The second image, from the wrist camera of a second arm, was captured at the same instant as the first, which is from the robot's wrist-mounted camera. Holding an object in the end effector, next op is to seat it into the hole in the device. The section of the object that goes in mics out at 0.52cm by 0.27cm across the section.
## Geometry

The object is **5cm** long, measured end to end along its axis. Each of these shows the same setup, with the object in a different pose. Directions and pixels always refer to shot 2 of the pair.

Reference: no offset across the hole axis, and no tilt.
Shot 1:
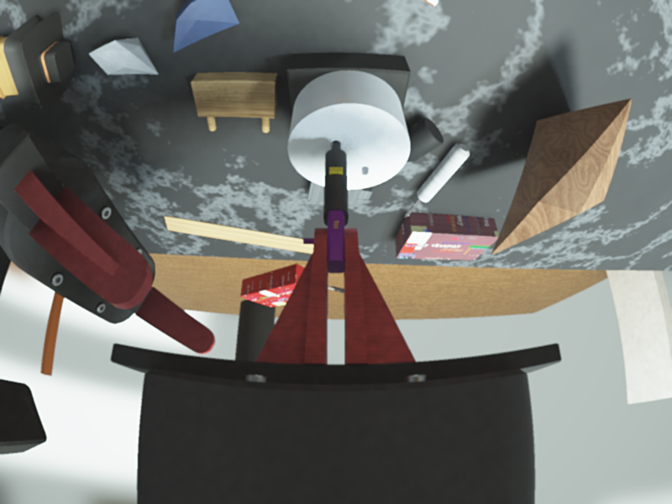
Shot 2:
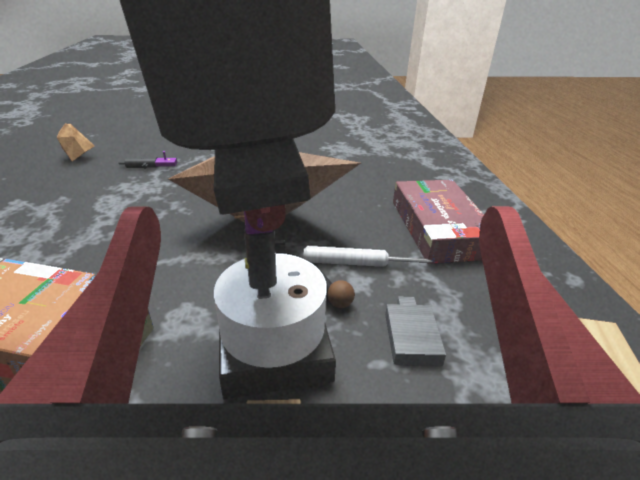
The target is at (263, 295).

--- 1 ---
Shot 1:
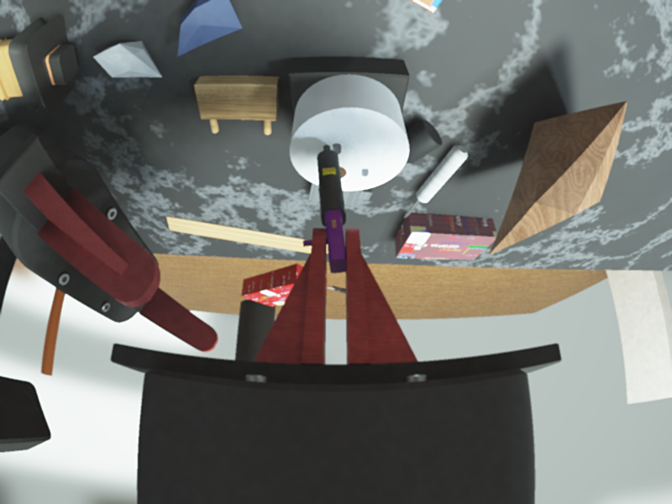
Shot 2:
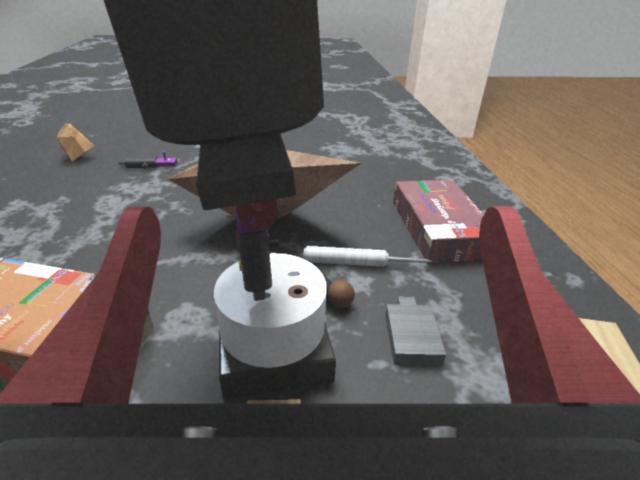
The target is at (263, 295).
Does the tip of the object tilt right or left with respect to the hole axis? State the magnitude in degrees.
Right, 1.6 degrees

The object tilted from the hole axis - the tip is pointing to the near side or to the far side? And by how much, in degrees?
Near side, 4.8 degrees

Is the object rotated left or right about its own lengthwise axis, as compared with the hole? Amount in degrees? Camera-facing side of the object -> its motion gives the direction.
Right, 2.2 degrees
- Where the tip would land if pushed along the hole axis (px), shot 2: (260, 302)
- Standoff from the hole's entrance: 2.0 mm

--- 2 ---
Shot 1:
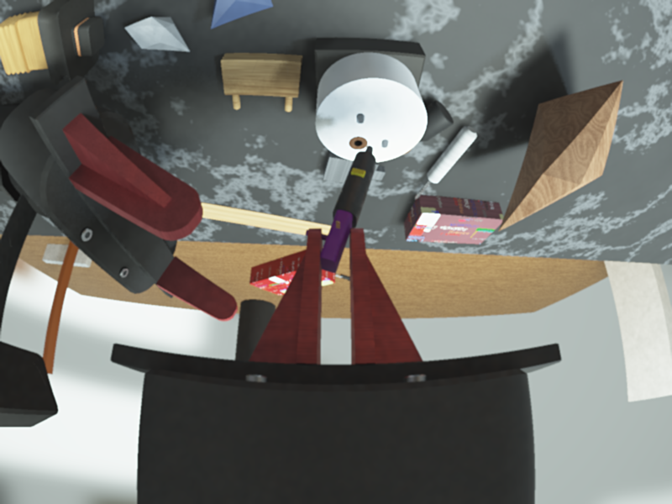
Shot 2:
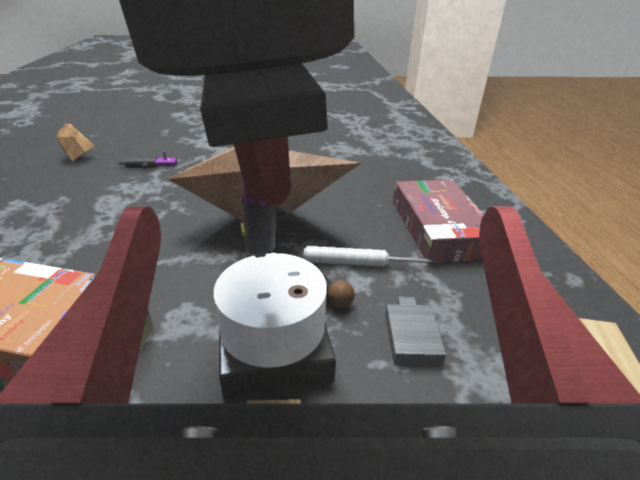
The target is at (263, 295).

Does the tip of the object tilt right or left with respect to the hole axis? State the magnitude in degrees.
Left, 1.7 degrees

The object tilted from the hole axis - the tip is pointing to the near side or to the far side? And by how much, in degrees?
Far side, 18.0 degrees

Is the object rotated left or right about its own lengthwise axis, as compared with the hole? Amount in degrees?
Right, 1.9 degrees
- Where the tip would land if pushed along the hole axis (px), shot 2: (262, 291)
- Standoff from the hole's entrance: 19.4 mm

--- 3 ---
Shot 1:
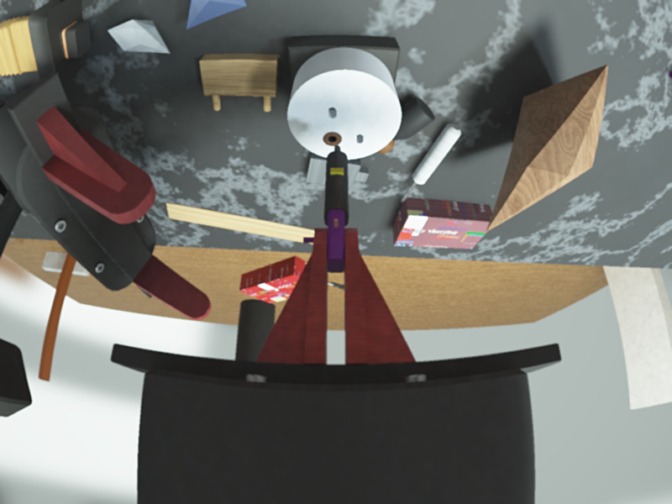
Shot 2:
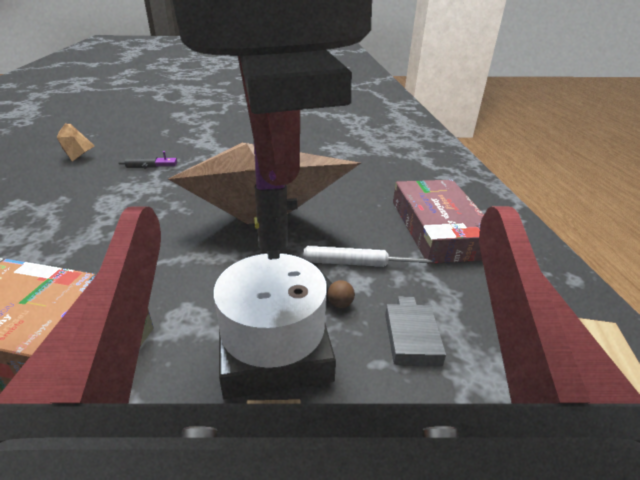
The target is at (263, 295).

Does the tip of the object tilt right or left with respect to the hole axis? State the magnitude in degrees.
Left, 0.2 degrees

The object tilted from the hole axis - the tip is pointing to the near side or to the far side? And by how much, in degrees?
Far side, 0.7 degrees

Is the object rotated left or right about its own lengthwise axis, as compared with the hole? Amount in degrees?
0.0 degrees
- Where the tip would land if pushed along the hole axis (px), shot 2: (275, 290)
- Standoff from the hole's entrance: 17.8 mm
